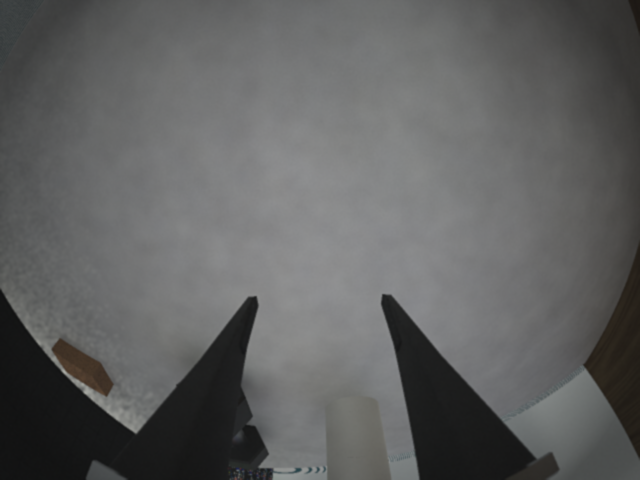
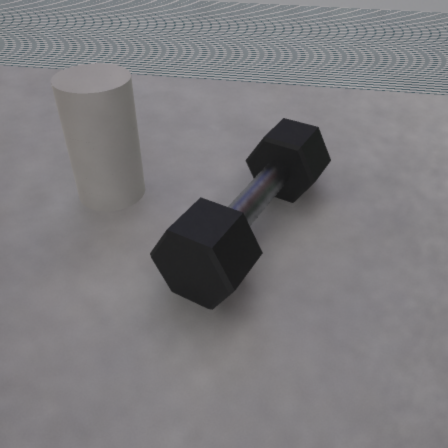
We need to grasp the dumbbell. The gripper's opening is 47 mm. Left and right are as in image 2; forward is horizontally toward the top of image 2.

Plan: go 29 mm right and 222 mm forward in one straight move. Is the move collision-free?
No.
